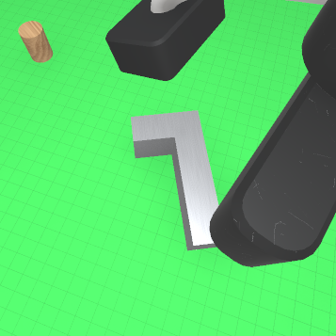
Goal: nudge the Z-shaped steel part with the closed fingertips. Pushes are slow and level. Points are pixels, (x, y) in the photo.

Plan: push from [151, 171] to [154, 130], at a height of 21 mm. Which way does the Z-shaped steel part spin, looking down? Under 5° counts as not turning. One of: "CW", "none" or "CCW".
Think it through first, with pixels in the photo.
In the photo, it goes mostly up.
The center of mass is at [192, 178].
The push's line passes left of the center of mass.
Pushing up, left of the center of mass, turns it clockwise.
Answer: CW
